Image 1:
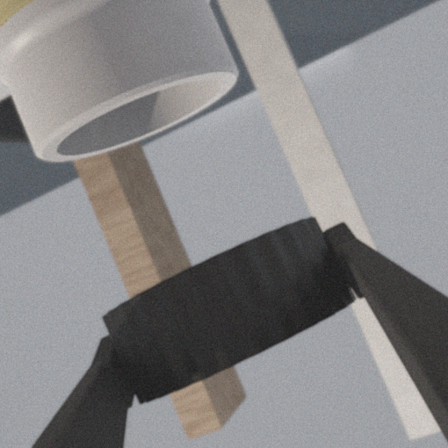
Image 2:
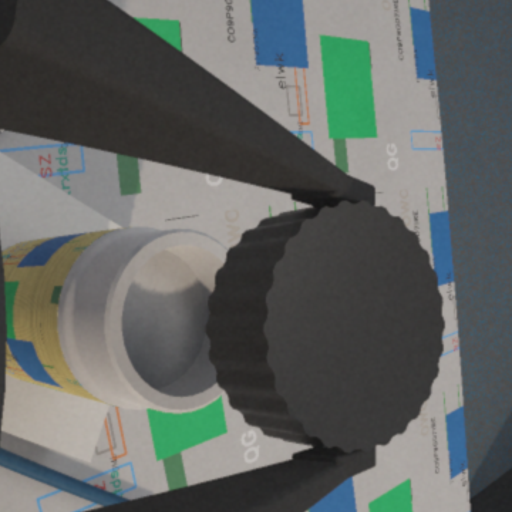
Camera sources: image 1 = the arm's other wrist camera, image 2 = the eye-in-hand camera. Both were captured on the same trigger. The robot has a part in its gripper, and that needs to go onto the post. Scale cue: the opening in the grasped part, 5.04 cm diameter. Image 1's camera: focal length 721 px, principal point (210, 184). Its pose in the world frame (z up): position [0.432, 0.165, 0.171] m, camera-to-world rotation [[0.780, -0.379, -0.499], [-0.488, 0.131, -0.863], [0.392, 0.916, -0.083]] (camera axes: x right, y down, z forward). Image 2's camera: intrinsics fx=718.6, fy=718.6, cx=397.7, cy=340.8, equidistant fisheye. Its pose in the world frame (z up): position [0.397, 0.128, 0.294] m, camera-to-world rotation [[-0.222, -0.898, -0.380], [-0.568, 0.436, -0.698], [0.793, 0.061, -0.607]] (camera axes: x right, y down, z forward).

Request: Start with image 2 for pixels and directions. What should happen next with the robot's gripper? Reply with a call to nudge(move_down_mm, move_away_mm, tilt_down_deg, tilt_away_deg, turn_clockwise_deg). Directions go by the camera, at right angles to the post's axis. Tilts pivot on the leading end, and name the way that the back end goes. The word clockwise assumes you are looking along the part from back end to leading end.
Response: nudge(0.7, -7.1, 3, 5, 0)
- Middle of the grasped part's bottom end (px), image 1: (209, 268)
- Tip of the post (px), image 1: (140, 119)
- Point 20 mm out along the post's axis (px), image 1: (174, 200)
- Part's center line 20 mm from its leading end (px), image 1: (247, 347)
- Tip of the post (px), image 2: (186, 321)
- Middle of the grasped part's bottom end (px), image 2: (303, 326)
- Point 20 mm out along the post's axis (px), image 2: (233, 324)
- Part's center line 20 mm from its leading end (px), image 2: (363, 326)
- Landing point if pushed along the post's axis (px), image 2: (207, 320)
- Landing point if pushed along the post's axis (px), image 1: (148, 122)

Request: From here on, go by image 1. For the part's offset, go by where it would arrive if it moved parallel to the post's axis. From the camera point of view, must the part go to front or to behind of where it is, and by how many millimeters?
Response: To front, 7 mm

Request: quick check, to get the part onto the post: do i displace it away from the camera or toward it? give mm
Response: toward the camera, 7 mm

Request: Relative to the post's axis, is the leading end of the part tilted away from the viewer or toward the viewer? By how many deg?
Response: Away, 5 deg

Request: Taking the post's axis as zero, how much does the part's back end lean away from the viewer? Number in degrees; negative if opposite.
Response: -5
